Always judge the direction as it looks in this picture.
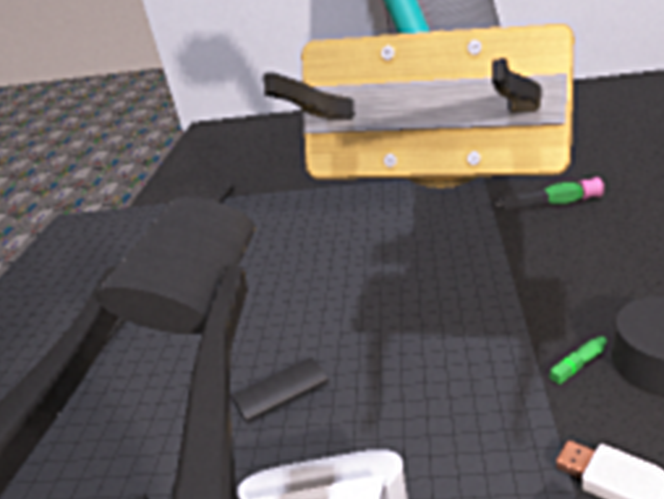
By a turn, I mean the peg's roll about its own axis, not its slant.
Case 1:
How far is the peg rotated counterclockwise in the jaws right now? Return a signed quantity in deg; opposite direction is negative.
-19
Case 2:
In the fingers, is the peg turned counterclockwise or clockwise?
Clockwise
